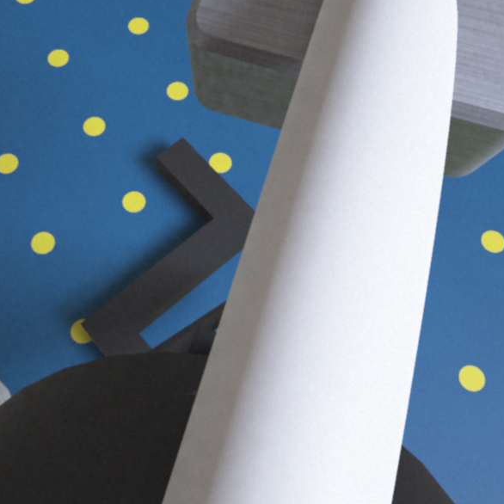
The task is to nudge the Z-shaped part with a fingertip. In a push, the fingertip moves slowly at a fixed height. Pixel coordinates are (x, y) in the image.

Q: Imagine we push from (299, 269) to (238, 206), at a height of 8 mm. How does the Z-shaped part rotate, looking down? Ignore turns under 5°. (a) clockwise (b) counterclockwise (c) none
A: b
